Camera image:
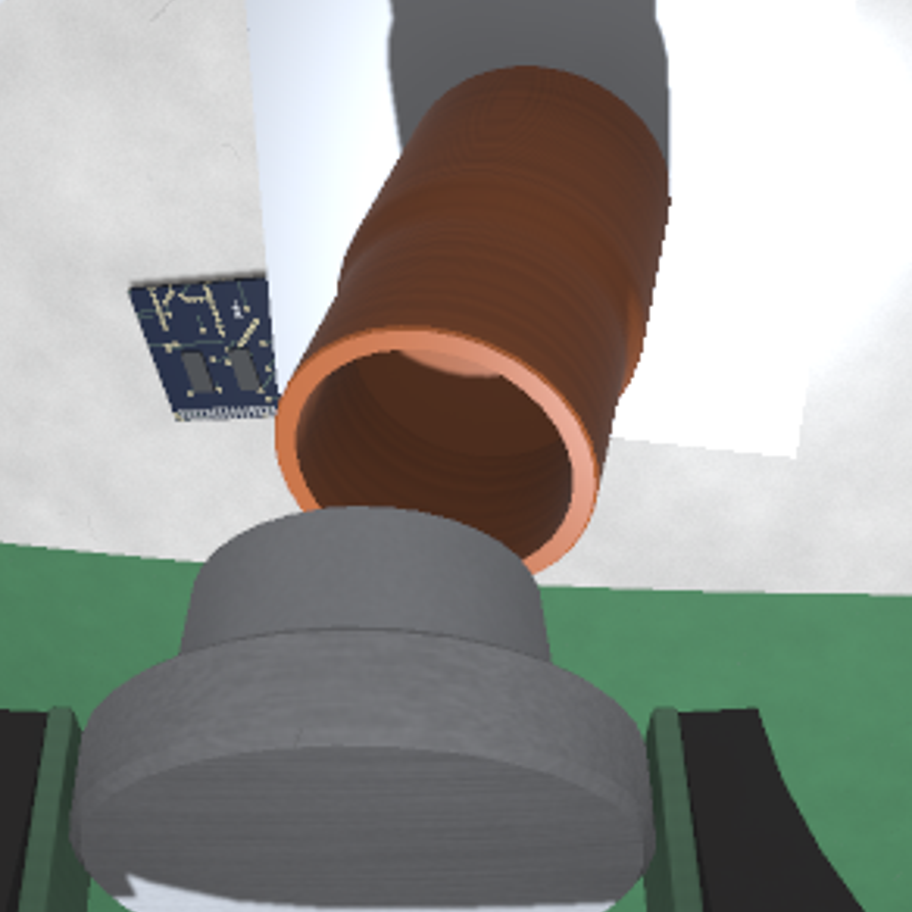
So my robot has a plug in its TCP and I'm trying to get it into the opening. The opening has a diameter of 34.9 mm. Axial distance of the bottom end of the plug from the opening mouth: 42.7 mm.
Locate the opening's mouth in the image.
(431, 468)
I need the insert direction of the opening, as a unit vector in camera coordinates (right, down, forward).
[0.23, -0.48, 0.85]
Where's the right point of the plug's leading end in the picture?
(533, 632)
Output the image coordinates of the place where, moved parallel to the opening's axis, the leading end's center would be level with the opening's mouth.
(466, 355)
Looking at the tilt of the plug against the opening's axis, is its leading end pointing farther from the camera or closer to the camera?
closer
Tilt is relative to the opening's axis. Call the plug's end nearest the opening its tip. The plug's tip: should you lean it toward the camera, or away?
away
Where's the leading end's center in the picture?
(366, 612)
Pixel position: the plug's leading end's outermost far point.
(327, 696)
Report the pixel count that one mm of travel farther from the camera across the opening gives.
6.2
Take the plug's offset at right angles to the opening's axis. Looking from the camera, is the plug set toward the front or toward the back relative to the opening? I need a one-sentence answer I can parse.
It is set toward the front.
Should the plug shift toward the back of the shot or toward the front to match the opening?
Toward the back
